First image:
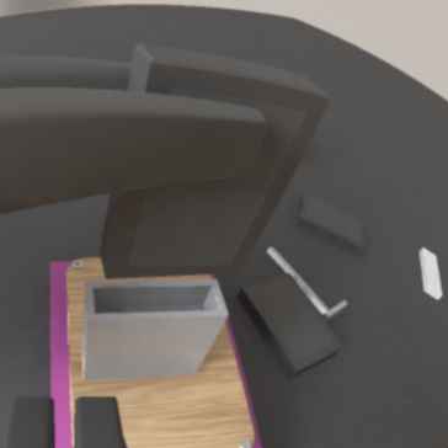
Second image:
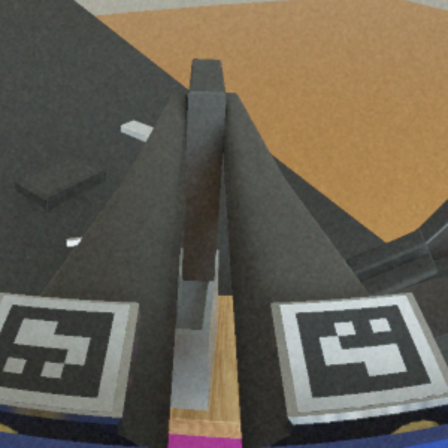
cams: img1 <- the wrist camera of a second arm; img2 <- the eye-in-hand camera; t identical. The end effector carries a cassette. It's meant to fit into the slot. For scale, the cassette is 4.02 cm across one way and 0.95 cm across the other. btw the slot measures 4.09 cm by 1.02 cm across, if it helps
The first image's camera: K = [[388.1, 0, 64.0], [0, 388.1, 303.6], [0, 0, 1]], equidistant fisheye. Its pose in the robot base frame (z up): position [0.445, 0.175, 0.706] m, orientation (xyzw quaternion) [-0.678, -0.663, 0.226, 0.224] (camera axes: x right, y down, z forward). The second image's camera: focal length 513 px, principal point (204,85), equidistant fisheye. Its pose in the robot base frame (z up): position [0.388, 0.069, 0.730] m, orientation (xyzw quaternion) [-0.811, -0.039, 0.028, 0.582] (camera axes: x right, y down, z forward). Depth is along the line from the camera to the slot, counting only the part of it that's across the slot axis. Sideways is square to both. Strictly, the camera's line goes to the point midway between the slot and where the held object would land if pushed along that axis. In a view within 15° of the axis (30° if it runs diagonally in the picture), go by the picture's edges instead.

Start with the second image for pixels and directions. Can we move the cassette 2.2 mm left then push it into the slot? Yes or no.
No. Tilt the cassette's tail end 3° left and 4° towards the camera, pivoting on its lower end. Twist it 5° clockwise, as seen from its tail end. Then make that move, and slide it straight in.
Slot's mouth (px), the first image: (157,298)
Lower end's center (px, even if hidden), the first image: (171,264)
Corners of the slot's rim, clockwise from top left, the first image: (92,287), (212,284), (219,309), (95,313)
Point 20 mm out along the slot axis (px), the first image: (169,254)
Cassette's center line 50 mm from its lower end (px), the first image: (230,103)
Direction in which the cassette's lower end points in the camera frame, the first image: [-0.06, 0.57, 0.82]
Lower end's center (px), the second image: (198,246)
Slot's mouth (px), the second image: (192,287)
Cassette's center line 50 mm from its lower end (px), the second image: (205,101)
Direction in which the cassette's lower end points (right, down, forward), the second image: [-0.05, 0.96, 0.26]
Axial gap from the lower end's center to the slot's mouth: 18.2 mm
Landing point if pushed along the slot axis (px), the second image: (198,287)
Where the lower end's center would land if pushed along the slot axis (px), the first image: (159,303)
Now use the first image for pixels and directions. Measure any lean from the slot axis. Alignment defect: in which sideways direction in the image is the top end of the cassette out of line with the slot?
Right
